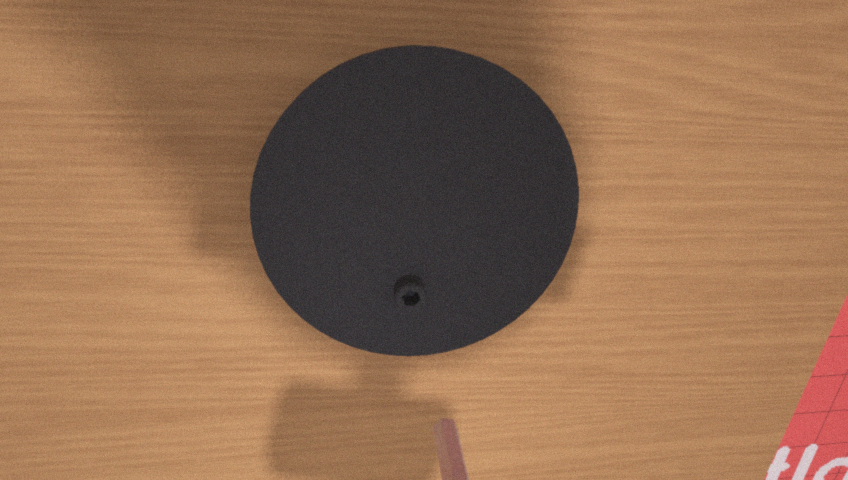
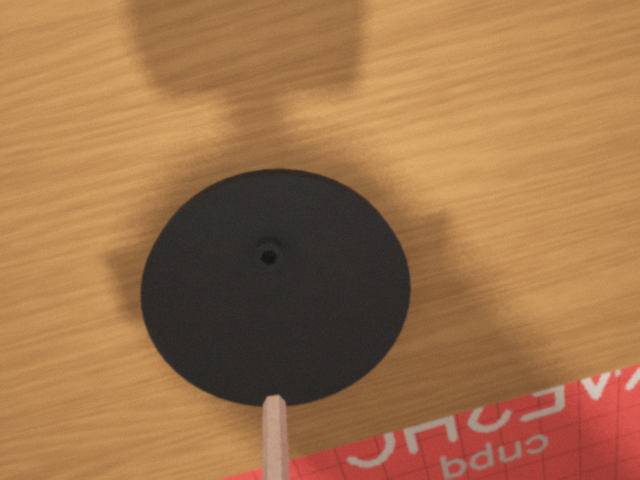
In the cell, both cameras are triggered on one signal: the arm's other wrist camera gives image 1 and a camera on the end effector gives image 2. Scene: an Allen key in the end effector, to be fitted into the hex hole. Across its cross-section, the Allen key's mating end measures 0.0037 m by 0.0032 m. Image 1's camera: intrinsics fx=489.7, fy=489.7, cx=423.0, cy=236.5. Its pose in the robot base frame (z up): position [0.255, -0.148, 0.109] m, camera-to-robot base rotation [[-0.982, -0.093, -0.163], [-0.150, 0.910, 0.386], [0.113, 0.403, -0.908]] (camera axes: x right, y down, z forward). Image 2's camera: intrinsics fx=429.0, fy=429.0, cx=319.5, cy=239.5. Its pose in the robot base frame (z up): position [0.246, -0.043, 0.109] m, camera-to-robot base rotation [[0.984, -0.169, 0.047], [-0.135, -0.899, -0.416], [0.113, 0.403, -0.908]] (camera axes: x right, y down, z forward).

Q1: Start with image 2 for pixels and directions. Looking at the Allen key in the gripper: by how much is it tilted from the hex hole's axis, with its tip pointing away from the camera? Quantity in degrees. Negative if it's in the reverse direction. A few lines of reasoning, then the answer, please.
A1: If it were straight, the Allen key would be seen about 44° from end-on
It's seen about 44° from end-on
Its tail end leans 44 - 44 = 0°
So: 0
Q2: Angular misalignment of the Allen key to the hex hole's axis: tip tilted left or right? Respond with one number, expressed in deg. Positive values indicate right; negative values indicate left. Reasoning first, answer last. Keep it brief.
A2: Tip at (274, 402)
10 mm back along its center line: (275, 454)
If it were straight, that would be at (275, 454)
The difference has a component of 0.0 px right
At about 7.08 px/mm, that's 0.0 / 7.08 = 0.0 mm
Its tail end leans asin(0.0 / 10) = 0° that way
So: 0
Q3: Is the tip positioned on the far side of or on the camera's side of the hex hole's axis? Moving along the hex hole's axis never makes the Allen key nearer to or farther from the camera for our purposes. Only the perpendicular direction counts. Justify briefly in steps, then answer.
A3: Image 2: tip at (274, 402), hex hole at (269, 257)
Image 1: tip at (444, 425), hex hole at (411, 298)
Let g be the gap along the axis, d the offset away from image 2's camera, and s the offset to the right in image 2
s ≈ 0.5 mm
In image 2 it looks 23.6 mm out along the axis: 0.44 g + 0.9 d = 23.6
In image 1 it looks 19.2 mm out along the axis: 0.52 g - 0.77 d - 0.38 s = 19.2
Solving: g = 44.2 mm, d = 4.6 mm
So: Far side
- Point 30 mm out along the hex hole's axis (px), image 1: (426, 386)
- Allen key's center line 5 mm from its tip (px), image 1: (450, 453)
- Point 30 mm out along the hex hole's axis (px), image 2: (270, 327)
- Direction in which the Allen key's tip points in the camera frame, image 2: [-0.11, -0.40, 0.91]
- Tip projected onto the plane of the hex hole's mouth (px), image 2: (271, 274)
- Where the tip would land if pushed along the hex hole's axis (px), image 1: (415, 280)
